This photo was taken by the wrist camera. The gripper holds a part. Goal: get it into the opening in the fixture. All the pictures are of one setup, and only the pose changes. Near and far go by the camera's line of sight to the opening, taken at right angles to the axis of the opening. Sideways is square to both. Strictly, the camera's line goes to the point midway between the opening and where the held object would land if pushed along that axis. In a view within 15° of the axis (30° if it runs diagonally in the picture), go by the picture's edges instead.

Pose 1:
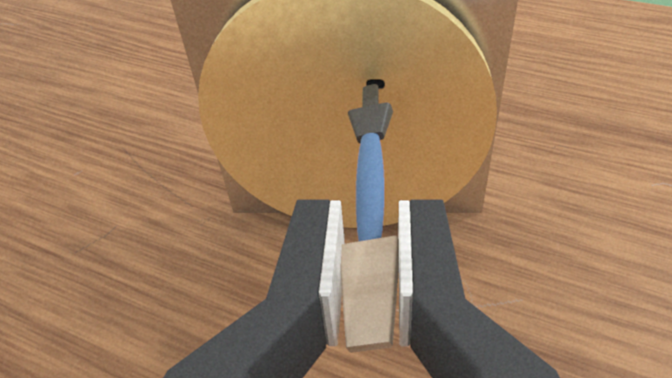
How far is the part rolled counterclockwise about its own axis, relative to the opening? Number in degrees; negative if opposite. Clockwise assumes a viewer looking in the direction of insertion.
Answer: 13.8
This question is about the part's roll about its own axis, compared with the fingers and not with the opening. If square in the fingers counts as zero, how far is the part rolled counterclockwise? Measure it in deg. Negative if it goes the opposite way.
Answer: 13.7
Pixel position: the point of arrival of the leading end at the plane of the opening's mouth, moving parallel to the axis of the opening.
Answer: (370, 82)

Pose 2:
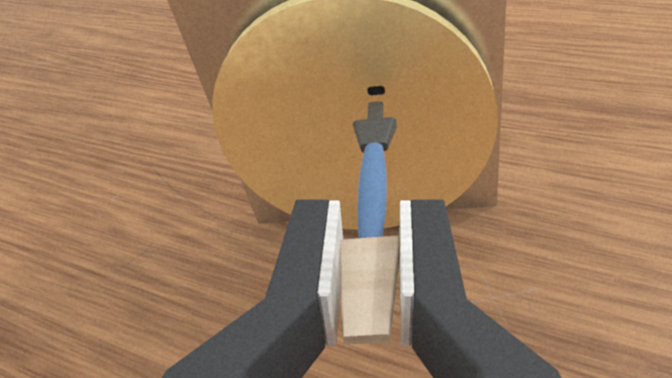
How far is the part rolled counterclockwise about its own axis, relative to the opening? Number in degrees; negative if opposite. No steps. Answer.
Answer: 0.0
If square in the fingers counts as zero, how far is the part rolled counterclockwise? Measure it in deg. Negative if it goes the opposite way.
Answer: 6.1
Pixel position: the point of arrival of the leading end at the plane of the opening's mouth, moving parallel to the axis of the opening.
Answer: (376, 91)

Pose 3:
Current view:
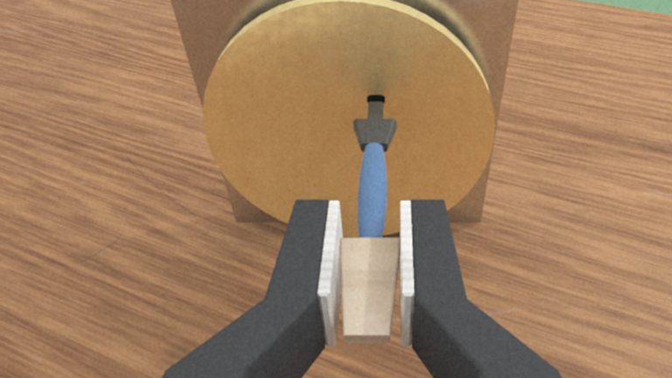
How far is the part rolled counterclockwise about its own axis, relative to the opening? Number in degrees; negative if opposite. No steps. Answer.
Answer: 0.0
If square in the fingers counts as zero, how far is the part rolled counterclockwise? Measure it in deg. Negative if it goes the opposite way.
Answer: 0.0
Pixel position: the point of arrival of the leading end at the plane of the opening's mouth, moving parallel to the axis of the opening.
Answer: (376, 99)

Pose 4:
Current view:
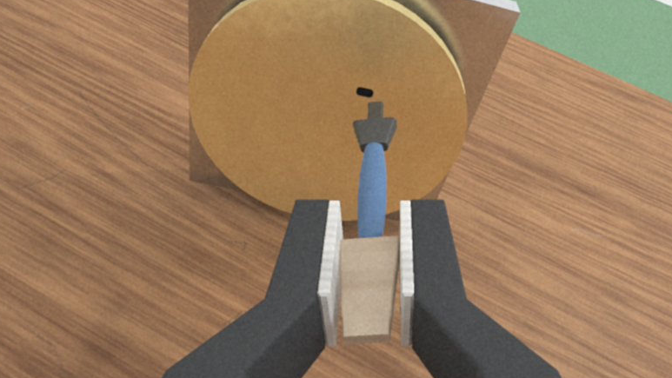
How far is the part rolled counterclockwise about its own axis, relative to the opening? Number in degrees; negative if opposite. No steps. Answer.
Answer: 20.6
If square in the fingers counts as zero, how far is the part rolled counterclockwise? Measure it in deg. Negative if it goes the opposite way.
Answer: 6.0
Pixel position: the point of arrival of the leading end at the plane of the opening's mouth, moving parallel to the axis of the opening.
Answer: (377, 83)

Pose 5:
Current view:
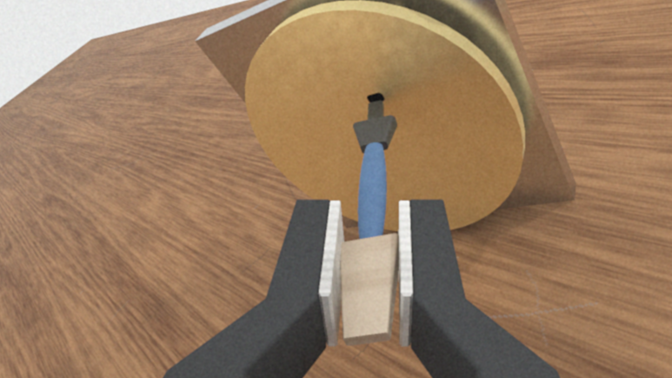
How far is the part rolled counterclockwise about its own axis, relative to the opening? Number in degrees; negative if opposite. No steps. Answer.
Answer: -14.1
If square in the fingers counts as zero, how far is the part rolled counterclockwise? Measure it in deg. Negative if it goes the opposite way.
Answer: 14.2
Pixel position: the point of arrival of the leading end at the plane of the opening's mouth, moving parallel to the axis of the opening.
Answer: (377, 101)

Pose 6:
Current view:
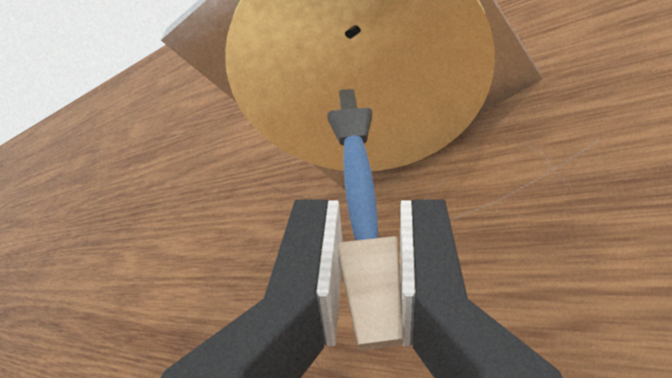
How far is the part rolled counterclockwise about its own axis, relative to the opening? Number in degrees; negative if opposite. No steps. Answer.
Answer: -36.4
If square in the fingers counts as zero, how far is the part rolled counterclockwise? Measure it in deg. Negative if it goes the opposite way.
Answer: -0.2
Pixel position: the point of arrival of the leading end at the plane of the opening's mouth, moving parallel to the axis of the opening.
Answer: (347, 40)

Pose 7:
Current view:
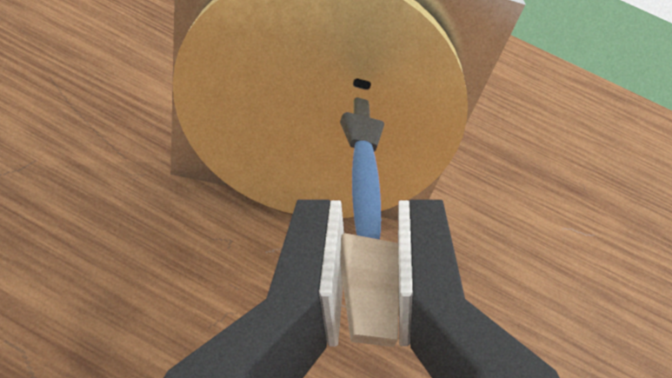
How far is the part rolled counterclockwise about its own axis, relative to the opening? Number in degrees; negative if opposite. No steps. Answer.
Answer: -3.2
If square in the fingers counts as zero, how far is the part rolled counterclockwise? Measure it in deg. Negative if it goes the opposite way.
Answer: -20.3
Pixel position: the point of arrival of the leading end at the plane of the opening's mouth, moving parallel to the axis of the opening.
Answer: (361, 88)
